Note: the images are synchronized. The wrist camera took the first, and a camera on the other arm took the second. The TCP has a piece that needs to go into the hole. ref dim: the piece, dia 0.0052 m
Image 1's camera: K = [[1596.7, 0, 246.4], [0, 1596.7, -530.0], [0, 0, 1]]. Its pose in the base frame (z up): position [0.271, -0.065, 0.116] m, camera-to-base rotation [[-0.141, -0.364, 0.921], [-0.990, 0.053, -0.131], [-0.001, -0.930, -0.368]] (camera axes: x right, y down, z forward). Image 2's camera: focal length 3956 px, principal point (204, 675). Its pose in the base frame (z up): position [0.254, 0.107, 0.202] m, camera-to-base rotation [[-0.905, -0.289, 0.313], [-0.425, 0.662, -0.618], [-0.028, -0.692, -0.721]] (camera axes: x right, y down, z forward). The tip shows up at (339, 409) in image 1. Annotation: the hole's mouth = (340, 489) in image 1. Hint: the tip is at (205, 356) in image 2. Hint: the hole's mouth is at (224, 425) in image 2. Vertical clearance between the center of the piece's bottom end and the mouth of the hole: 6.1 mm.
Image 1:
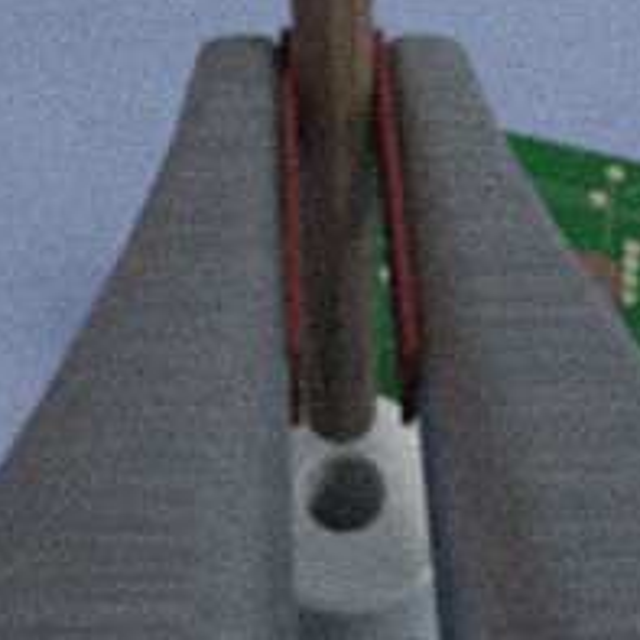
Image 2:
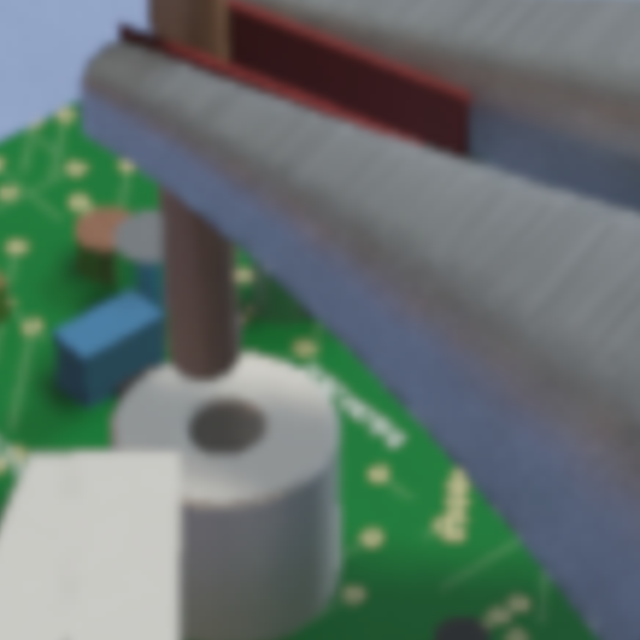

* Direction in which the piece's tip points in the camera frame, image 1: [0.04, 0.93, 0.38]
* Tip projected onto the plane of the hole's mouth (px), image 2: (207, 419)
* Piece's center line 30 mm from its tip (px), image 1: (333, 76)
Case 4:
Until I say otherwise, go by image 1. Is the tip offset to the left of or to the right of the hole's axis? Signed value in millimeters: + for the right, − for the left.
0
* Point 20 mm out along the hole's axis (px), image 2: (217, 212)
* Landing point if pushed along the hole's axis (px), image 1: (338, 470)
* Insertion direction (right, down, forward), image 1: [0.00, 0.93, 0.37]
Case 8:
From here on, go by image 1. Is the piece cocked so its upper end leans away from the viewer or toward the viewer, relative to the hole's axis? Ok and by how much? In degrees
Toward, 0.8 deg
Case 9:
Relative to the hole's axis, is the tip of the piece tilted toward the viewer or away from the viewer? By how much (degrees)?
Away, 0.8 deg
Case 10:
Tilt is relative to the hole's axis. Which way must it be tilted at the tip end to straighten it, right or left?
left
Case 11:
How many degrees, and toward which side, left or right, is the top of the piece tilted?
2.0 degrees, left
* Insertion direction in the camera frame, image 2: [0.03, 0.69, 0.72]
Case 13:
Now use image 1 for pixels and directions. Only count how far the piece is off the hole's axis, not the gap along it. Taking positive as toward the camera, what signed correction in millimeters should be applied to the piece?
+1 mm
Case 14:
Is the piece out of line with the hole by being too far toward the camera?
No
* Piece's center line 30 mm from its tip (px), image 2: (187, 27)
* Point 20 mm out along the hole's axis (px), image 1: (346, 280)
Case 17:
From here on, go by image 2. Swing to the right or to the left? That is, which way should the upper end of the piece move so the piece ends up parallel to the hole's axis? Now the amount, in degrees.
Right, 0.6 deg
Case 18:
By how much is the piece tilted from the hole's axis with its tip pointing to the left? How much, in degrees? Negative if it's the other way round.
-0.6
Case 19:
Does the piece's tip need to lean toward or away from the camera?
It needs to lean toward the camera.
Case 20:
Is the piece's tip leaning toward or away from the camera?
It's leaning away from the camera.
